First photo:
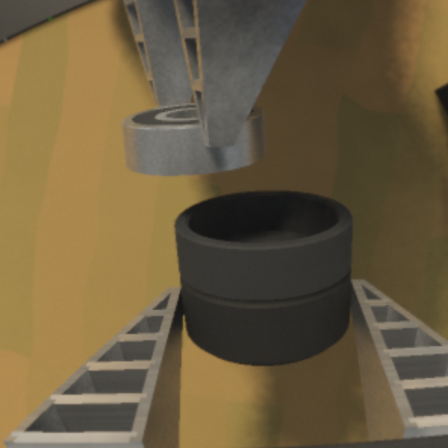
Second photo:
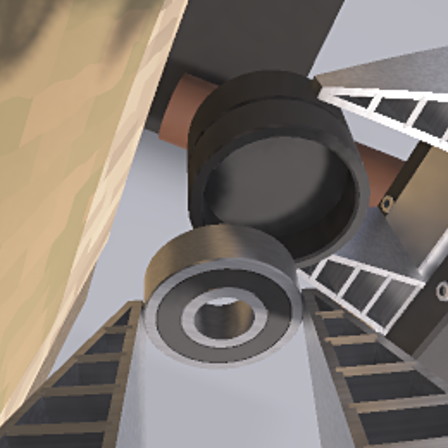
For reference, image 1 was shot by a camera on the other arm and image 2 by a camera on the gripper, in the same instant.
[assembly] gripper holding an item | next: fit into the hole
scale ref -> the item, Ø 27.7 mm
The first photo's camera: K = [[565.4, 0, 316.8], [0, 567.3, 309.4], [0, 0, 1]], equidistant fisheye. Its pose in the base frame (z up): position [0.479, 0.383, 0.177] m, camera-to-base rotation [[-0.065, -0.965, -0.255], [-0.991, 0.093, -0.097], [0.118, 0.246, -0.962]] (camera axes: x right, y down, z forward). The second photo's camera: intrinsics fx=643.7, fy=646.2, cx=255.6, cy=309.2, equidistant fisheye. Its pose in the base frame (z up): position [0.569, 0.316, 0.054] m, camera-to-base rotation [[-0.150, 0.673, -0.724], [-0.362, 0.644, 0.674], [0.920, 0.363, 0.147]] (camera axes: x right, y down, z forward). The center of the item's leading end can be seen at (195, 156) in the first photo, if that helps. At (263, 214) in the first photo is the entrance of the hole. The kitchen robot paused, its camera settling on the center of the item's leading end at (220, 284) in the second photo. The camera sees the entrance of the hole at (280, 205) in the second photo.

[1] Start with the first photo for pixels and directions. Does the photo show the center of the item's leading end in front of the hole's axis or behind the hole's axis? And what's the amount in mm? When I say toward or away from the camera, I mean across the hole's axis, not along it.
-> behind, 8.1 mm
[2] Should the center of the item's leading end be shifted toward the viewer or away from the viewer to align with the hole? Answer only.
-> toward
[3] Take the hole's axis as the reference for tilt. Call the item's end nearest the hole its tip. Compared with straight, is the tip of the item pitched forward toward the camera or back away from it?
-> The tip is pitched back away from the camera.
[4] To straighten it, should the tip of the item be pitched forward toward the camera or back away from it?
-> The tip should be pitched forward toward the camera.
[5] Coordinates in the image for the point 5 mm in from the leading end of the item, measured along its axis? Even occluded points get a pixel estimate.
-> (193, 131)
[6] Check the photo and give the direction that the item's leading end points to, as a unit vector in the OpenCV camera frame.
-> [-0.01, 0.87, 0.49]
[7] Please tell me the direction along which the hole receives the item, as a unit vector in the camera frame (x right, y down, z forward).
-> [0.00, 0.88, 0.47]
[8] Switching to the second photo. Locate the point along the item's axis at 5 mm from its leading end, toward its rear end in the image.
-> (222, 304)
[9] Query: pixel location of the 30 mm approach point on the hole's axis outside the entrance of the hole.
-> (302, 325)
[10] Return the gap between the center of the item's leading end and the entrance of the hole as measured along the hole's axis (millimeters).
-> 10.4 mm
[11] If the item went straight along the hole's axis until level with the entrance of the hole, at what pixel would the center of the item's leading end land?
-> (218, 247)
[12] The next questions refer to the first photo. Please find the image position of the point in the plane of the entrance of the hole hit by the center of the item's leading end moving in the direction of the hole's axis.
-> (198, 206)
